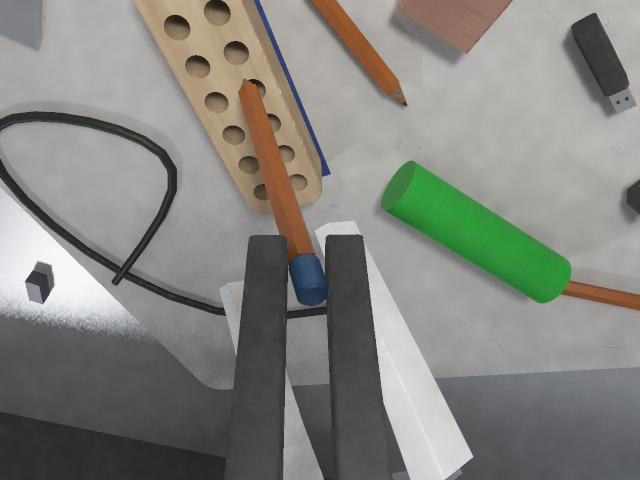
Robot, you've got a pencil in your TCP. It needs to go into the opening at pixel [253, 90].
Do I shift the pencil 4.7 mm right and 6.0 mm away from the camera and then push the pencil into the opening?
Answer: No. Tilt the pencil's tail end 12 deg left and 3 deg away from the camera, pivoting on its leading end. Then make that move, and guide it straight in.
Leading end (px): (244, 79)
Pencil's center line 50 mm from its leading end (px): (263, 137)
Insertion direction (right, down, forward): [-0.02, -0.68, 0.73]
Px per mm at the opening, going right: 2.2
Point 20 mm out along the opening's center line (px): (250, 112)
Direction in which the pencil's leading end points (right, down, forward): [-0.23, -0.65, 0.72]
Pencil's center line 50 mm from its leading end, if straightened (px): (235, 140)
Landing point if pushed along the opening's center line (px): (245, 76)
